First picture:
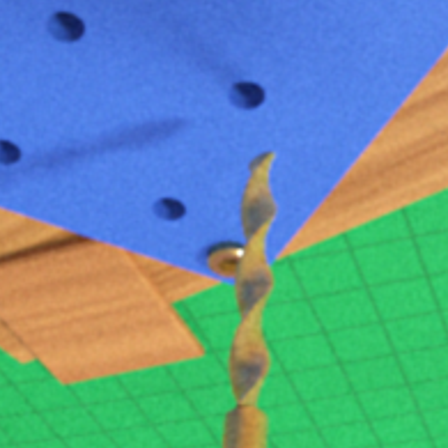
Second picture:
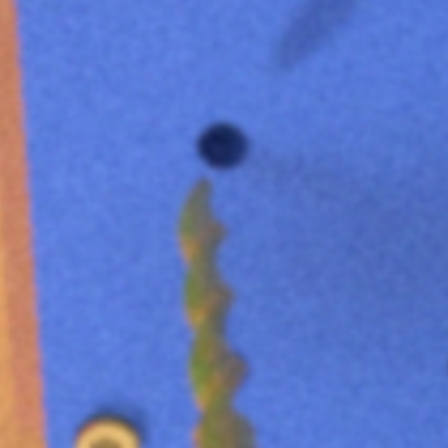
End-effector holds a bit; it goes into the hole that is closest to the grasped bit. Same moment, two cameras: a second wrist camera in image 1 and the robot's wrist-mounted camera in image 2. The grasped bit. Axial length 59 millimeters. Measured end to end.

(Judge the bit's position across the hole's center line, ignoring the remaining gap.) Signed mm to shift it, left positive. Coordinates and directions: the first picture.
1.9 mm
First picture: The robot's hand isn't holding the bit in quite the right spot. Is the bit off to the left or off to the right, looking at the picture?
It's off to the right.
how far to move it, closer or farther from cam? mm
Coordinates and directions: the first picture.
closer, 0.8 mm
